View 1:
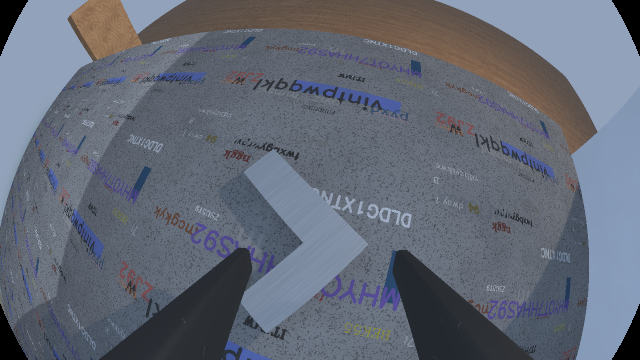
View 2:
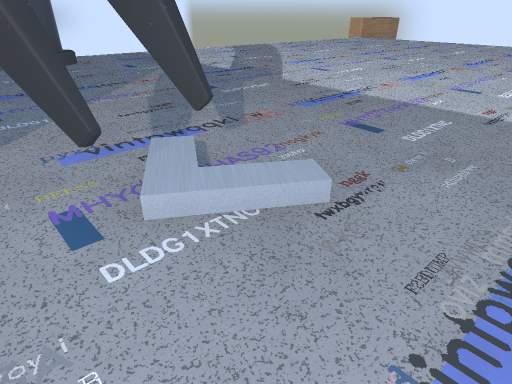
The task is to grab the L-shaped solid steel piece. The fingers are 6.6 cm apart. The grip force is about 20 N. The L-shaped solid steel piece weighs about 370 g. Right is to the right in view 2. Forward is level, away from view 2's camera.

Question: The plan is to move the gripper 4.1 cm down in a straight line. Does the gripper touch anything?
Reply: Yes
